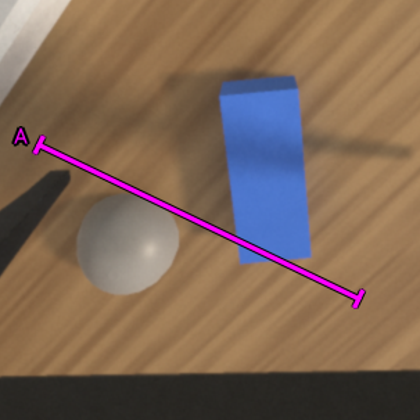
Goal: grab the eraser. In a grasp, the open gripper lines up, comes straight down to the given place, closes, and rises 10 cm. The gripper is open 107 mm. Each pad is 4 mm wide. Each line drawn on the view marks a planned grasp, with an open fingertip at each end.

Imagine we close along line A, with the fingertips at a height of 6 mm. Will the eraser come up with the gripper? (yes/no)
no
